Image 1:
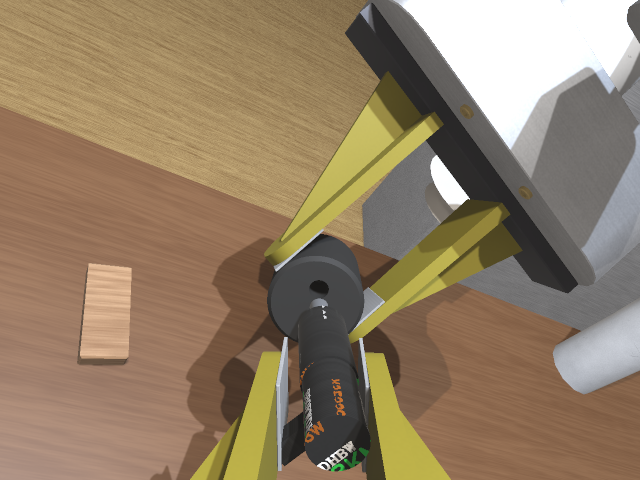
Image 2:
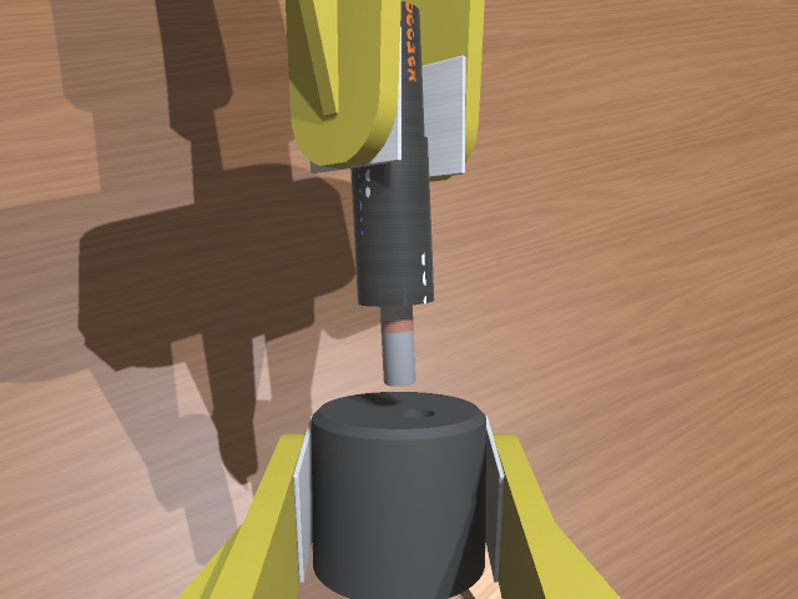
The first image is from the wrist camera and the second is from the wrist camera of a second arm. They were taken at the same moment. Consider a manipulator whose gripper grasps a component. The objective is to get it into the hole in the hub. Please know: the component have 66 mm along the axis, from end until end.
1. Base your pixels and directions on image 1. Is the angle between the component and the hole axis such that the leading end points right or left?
Left
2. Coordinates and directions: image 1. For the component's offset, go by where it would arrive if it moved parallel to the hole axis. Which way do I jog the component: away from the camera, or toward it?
toward
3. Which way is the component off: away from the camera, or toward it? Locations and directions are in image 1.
away
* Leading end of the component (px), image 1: [318, 306]
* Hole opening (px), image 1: [318, 289]
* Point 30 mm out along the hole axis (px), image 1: [317, 330]
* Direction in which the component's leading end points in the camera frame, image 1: [-0.06, -0.28, 0.96]
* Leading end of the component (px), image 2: [399, 382]
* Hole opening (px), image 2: [416, 413]
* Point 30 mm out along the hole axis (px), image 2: [417, 248]
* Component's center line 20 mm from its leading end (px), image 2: [394, 275]
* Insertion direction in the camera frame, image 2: [0.00, 1.00, 0.06]
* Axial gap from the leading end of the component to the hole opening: 5.2 mm
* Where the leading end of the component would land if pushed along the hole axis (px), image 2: [399, 410]
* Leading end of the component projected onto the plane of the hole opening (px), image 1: [319, 300]
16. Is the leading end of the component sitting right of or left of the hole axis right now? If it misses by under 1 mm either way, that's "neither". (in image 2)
Left
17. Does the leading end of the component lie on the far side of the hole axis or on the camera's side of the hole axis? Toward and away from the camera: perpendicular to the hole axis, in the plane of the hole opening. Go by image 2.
Far side
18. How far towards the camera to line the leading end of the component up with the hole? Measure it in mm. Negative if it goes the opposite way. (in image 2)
2.4
